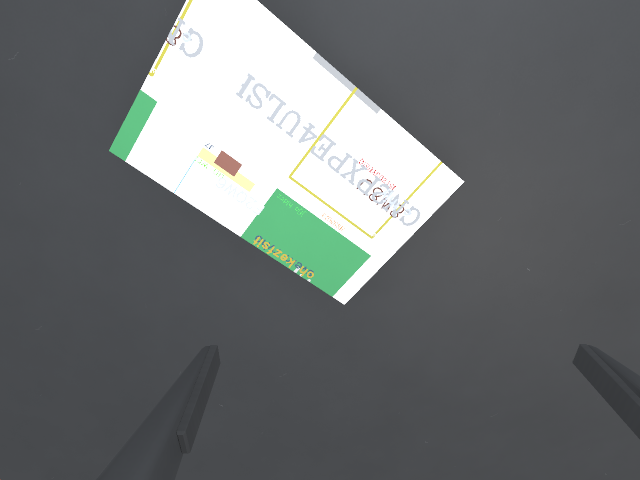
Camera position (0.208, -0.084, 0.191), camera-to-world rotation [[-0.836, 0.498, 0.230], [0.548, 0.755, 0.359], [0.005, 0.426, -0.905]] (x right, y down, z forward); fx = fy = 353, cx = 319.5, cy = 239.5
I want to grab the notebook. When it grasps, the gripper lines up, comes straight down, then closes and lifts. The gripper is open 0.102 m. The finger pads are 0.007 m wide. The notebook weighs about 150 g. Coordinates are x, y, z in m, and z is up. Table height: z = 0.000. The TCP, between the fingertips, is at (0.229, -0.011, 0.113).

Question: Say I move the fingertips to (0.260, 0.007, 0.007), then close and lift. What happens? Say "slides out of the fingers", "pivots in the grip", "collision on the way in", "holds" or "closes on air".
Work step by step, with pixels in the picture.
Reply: Open fingertips: (243, 266) and (414, 265)
Their height above the table: 0.007 m
Way in: clear.
The fingers overlap it by 0.006 m from their tips.
They meet a corner or a slope.
That's too steep for friction to hold.
Answer: slides out of the fingers

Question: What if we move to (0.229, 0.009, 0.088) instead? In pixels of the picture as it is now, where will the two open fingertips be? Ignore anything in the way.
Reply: (270, 336) and (544, 336)

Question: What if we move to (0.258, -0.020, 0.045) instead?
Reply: (195, 263) and (411, 262)

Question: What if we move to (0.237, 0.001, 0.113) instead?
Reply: (223, 388) and (559, 387)
